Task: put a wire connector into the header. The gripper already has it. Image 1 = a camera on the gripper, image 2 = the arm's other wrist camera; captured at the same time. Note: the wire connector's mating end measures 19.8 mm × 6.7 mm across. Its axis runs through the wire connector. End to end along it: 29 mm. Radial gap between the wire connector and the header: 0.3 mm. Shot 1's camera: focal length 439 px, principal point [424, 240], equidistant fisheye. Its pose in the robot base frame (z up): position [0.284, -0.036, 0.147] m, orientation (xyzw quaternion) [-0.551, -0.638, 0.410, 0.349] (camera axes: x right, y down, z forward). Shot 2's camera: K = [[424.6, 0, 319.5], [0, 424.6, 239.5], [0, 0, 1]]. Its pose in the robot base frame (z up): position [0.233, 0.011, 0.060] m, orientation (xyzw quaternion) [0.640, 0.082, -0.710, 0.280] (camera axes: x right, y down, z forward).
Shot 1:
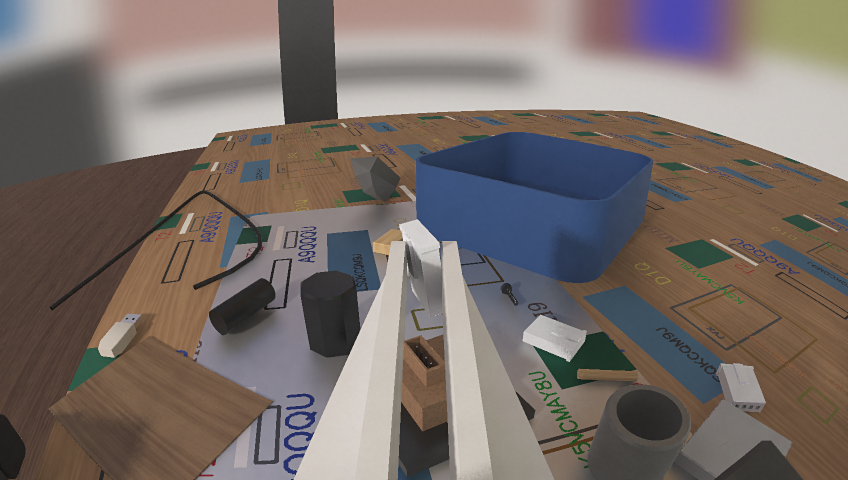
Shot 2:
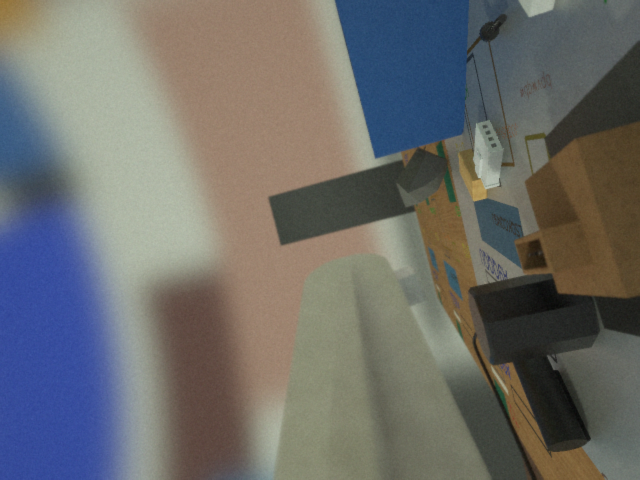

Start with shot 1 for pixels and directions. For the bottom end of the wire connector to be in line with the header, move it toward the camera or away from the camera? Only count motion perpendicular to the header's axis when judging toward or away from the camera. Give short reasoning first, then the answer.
Shot 1: leading end at [429, 301], header at [423, 352]
Shot 2: leading end at [418, 280], header at [530, 254]
Let g be the gap along the axis, d the offset away from shot 1's camera, and s the offset to the right in shot 1
s ≈ 2.2 mm
In shot 1 it looks 19.2 mm out along the axis: 0.77 g + 0.64 d = 19.2
In shot 2 it looks 26.1 mm out along the axis: 0.96 g + 0.24 d - 0.13 s = 26.1
Solving: g = 28.6 mm, d = -4.4 mm
Final answer: Away
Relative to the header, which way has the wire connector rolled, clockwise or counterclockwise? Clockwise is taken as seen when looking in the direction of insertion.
Clockwise
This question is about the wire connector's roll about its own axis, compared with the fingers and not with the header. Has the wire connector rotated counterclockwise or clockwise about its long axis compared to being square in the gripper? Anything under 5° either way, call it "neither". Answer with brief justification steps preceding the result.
Across its leading end, its midline runs from [420, 304] to [437, 298]
Square in the fingers, that would run from [420, 302] to [437, 300]
So it's rolled about 20° counterclockwise
Final answer: Counterclockwise
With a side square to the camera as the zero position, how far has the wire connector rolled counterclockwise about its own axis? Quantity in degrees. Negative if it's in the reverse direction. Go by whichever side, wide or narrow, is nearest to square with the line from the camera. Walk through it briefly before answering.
Across its leading end, its midline runs from [420, 304] to [437, 298]
Square to the camera, that would run from [420, 302] to [437, 299]
So it's rolled about 16° counterclockwise
Final answer: 16
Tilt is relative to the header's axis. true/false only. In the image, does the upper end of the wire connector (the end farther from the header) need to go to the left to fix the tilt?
false
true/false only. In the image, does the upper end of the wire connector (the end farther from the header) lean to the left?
true
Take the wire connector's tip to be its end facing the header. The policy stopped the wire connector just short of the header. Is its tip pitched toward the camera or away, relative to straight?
Its tip is pitched away from the camera.
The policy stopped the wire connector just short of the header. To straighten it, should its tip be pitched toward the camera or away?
Its tip should be pitched toward the camera.
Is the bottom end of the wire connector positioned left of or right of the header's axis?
Right
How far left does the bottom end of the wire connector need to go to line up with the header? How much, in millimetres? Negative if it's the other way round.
2.2
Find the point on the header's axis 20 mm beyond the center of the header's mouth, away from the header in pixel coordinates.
[423, 313]
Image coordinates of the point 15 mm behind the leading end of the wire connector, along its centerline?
[423, 267]
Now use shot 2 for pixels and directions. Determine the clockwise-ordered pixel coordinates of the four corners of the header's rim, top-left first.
[515, 244], [538, 236], [548, 267], [523, 270]
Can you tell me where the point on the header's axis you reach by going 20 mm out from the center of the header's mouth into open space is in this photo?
[450, 273]
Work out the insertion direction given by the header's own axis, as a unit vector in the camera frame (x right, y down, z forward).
[0.96, -0.24, -0.17]
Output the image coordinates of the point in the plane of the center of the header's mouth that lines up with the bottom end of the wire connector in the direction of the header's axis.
[536, 253]
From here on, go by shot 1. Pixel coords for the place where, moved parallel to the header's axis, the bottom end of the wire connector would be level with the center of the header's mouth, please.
[429, 358]
